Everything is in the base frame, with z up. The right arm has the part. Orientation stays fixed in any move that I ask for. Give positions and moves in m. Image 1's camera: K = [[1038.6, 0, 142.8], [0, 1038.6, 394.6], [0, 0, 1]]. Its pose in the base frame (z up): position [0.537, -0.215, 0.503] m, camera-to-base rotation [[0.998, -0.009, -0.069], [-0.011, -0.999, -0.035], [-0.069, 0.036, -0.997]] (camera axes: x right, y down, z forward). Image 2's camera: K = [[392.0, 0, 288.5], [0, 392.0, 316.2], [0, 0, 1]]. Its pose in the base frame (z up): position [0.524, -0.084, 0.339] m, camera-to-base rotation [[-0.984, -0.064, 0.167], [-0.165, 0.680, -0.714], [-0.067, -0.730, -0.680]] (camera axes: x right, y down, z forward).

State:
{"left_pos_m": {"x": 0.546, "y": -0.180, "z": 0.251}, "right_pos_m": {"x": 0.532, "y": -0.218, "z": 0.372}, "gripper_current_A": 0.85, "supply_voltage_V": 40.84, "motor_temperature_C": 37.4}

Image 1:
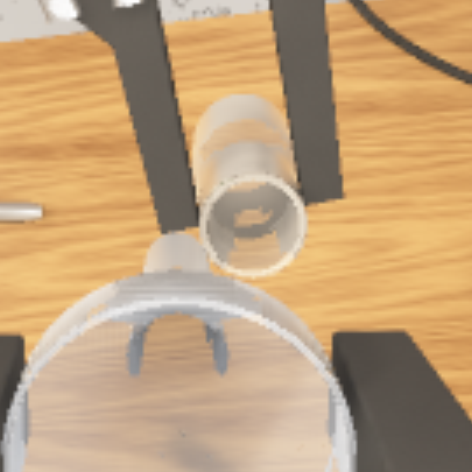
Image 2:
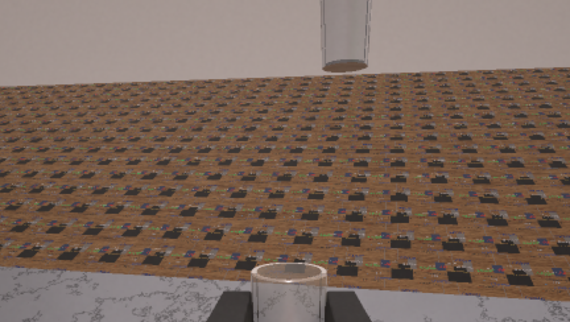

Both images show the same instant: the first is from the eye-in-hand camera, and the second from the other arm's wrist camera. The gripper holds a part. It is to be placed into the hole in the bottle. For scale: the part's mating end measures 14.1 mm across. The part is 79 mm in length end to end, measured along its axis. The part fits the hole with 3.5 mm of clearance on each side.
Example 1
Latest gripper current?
0.85 A
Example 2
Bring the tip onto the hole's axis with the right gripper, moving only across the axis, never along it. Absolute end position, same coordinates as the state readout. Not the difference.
{"x": 0.548, "y": -0.226, "z": 0.369}
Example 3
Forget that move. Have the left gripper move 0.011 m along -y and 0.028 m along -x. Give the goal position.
{"x": 0.518, "y": -0.191, "z": 0.251}
